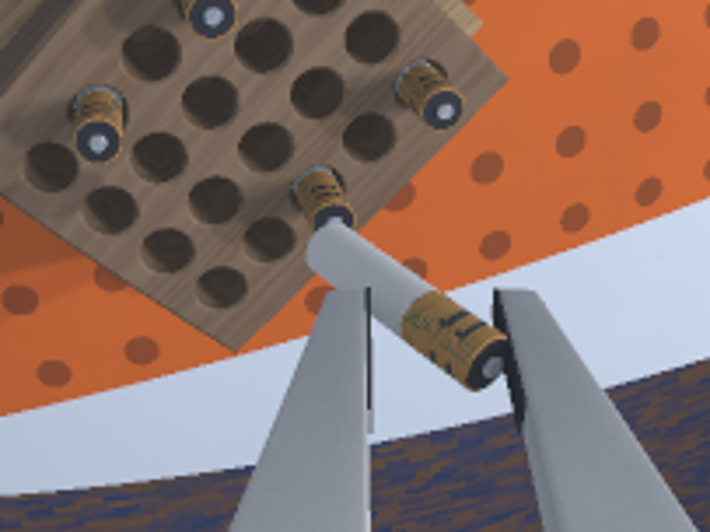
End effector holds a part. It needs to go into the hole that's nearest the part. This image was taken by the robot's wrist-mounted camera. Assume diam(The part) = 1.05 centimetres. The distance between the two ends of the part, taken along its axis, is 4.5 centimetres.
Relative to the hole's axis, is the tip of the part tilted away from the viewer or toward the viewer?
toward
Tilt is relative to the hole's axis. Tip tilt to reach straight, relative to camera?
9° away from the camera.
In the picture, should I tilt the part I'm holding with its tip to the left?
No
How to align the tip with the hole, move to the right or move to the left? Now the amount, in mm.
left, 3.7 mm
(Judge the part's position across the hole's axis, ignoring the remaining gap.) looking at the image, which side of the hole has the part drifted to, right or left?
right
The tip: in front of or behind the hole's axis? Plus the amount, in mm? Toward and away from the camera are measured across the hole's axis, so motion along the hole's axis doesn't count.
behind, 2.4 mm
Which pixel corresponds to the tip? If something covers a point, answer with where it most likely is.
[327, 246]
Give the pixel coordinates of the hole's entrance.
[265, 149]
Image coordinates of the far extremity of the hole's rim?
[275, 171]
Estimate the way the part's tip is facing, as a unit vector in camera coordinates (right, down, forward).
[-0.60, -0.31, 0.74]
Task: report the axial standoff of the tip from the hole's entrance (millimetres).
43.4 mm
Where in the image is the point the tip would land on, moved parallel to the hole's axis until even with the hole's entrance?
[283, 151]
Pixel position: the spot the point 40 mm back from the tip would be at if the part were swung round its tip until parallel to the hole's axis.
[390, 377]
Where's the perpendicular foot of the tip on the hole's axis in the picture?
[305, 244]
